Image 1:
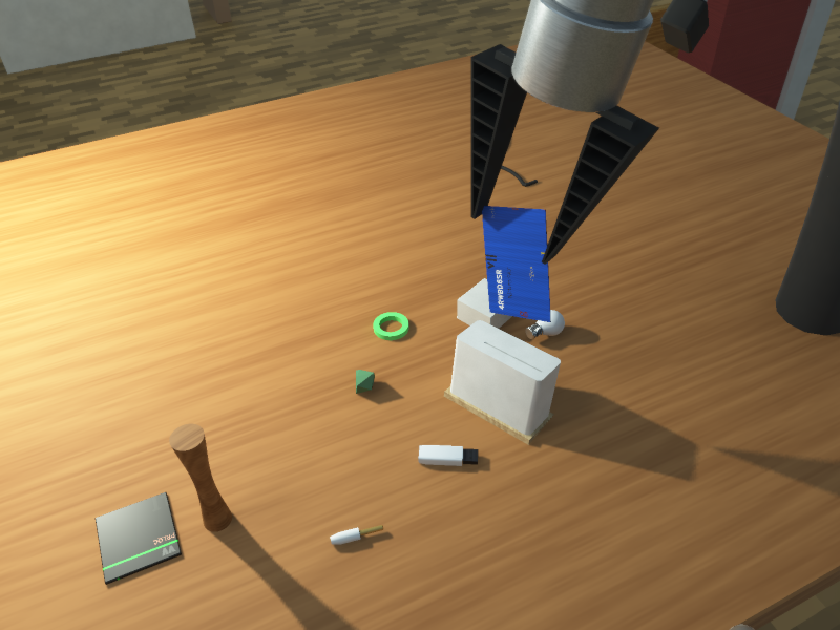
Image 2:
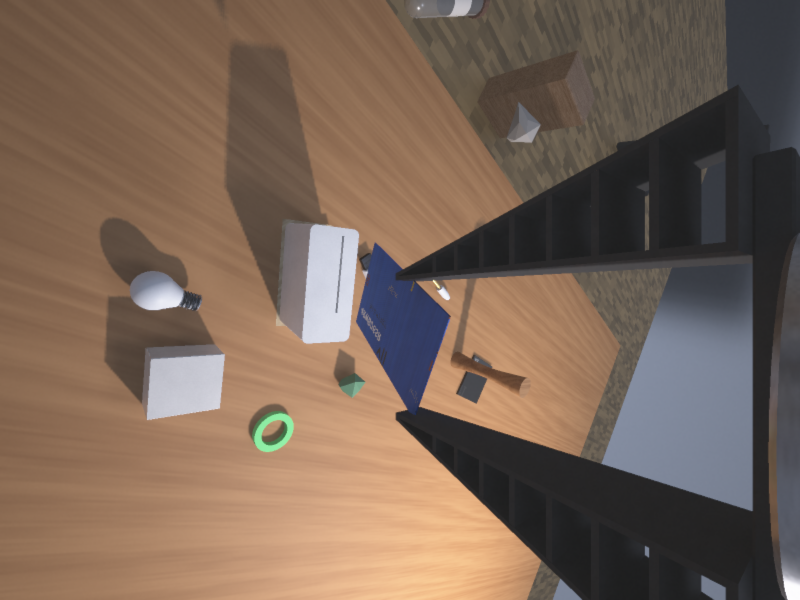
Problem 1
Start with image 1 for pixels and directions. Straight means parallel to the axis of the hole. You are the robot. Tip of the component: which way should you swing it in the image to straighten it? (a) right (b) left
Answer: b
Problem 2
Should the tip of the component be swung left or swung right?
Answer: It should be swung left.
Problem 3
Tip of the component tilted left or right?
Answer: Right
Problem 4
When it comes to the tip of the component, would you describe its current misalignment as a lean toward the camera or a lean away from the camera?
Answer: Toward
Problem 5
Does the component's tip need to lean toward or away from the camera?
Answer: It needs to lean away from the camera.
